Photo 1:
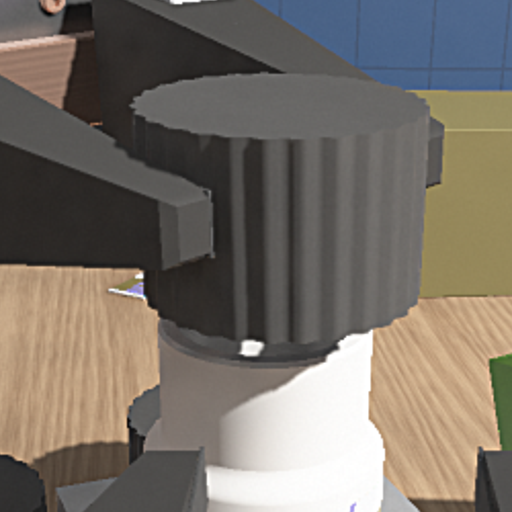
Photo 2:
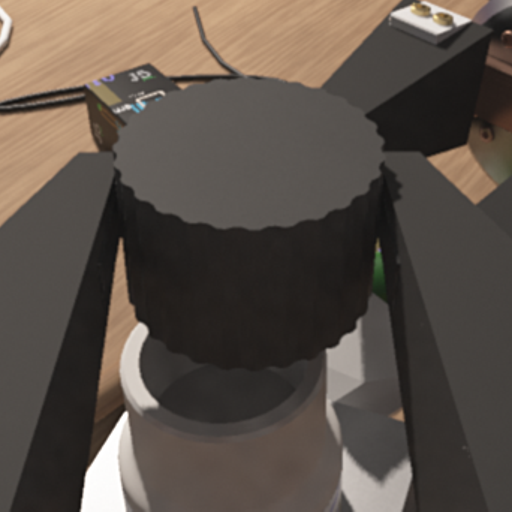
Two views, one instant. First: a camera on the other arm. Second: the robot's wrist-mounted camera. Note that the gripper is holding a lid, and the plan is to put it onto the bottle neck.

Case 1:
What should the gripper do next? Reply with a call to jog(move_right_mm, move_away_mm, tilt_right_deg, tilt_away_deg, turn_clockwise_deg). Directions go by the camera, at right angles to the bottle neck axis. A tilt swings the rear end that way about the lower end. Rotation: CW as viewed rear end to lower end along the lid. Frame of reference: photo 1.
jog(-2.8, 10.3, 1, 1, 0)
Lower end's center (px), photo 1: (282, 288)
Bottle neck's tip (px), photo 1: (265, 321)
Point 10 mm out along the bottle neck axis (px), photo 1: (266, 266)
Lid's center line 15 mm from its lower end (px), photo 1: (281, 198)
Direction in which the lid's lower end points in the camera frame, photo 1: [-0.02, 0.87, 0.49]
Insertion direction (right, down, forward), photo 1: [-0.04, 0.88, 0.47]
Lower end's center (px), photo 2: (249, 278)
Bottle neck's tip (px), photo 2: (223, 354)
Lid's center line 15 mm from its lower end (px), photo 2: (249, 213)
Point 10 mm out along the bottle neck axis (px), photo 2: (220, 314)
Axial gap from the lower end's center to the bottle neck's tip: 9.9 mm
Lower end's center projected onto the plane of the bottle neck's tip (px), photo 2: (251, 316)
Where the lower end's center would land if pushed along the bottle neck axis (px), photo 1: (281, 344)
